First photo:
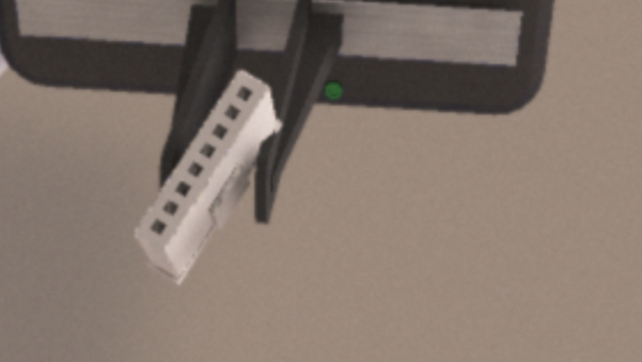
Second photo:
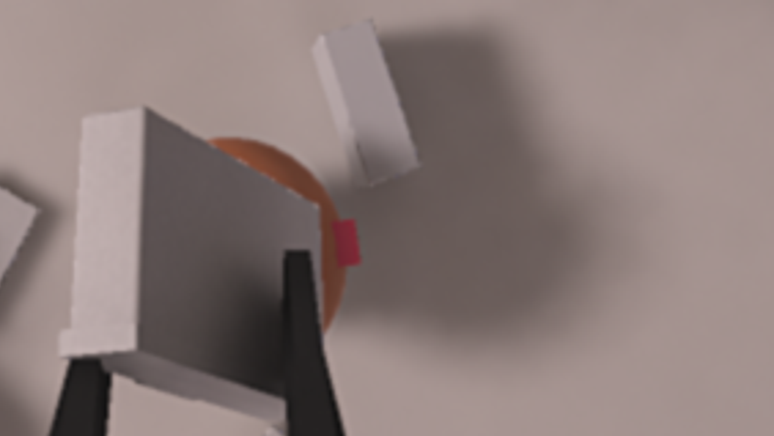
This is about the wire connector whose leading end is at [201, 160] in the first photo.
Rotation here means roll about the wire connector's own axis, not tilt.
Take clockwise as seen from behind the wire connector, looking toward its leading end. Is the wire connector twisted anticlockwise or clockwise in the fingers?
anticlockwise
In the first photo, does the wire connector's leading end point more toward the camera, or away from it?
toward
